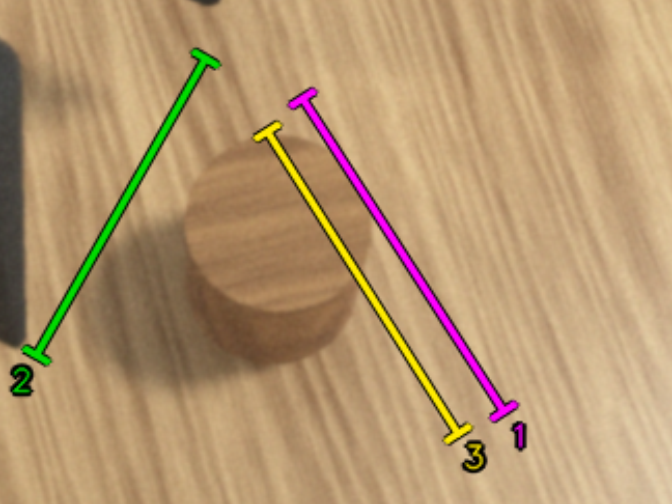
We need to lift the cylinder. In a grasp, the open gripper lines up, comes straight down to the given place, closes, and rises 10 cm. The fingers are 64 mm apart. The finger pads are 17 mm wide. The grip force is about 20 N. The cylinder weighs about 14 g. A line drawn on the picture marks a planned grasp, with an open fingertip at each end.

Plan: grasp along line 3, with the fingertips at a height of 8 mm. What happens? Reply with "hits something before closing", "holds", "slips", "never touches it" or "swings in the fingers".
holds
